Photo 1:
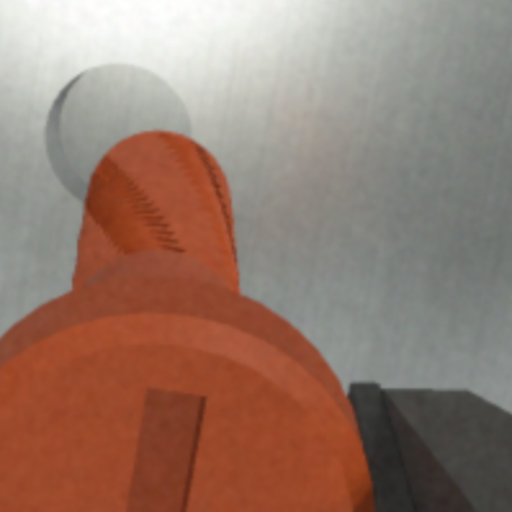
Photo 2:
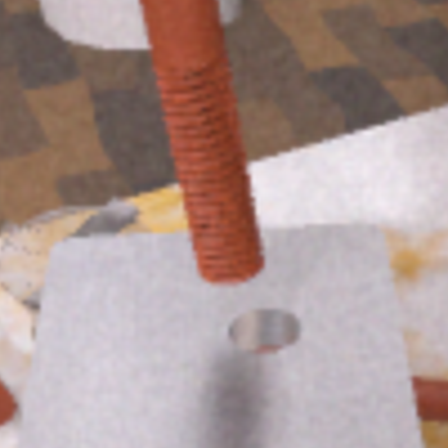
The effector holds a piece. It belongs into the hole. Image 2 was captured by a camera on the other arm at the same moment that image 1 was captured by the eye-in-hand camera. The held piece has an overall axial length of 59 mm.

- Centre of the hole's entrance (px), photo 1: (118, 138)
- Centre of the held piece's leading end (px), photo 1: (158, 198)
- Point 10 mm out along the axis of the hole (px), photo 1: (100, 153)
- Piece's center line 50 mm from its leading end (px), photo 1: (153, 458)
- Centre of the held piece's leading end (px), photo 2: (232, 268)
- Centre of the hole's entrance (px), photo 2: (265, 329)
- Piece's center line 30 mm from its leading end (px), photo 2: (191, 64)
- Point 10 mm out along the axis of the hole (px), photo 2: (262, 273)
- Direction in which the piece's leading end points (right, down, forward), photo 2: [0.16, 0.76, 0.63]
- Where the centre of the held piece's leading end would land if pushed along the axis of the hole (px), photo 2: (236, 321)
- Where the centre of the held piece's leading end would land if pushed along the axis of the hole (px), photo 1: (171, 181)

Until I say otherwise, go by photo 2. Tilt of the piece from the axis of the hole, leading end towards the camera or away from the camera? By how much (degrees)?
Towards, 5.2°

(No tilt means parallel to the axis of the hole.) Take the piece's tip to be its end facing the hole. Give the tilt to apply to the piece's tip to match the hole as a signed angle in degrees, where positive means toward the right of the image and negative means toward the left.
-6.4°

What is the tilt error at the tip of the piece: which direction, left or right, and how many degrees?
Right, 6.4°

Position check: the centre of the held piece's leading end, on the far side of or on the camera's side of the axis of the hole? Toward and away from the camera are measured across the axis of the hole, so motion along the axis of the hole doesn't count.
Far side

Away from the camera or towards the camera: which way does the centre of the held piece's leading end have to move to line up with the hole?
Towards

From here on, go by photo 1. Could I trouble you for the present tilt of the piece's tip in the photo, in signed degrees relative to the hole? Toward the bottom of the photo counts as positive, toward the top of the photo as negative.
-6.1°

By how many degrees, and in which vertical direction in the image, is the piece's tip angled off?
6.1° up
